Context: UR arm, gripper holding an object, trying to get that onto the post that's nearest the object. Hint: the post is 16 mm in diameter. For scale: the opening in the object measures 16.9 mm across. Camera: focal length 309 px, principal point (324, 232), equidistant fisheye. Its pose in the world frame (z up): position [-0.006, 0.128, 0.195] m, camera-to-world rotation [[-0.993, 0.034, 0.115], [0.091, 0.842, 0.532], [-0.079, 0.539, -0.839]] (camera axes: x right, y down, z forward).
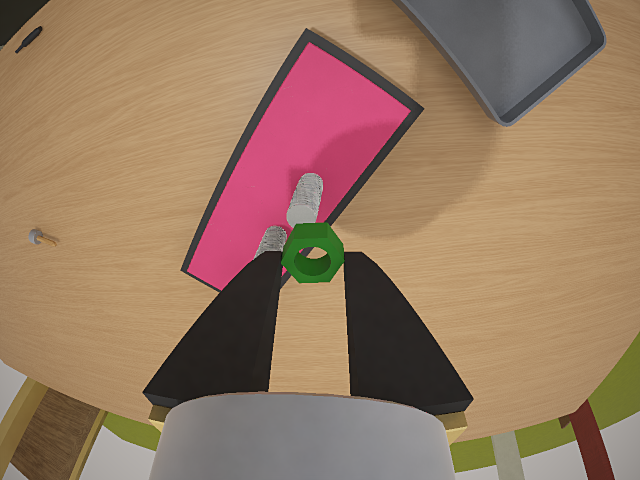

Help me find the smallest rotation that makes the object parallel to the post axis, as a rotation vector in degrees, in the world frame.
[0, 5, 0]

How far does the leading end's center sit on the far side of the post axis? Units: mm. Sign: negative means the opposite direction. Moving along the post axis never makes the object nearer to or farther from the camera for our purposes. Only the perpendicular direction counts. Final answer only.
+7.2

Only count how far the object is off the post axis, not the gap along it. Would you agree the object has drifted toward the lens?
No

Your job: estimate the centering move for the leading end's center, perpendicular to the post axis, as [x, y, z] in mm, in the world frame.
[6.4, -9.7, 0.0]

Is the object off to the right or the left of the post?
It's off to the right.

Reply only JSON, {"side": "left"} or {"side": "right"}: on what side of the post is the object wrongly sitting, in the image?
{"side": "right"}

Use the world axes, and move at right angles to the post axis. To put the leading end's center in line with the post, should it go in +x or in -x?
+x

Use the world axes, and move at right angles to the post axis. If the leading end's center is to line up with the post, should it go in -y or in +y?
-y
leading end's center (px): (313, 244)
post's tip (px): (301, 218)
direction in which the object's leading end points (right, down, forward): [0.00, -0.54, 0.84]
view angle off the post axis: 31°
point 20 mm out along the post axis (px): (294, 240)
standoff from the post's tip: 10.1 mm
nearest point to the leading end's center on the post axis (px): (298, 228)
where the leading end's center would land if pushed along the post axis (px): (315, 233)
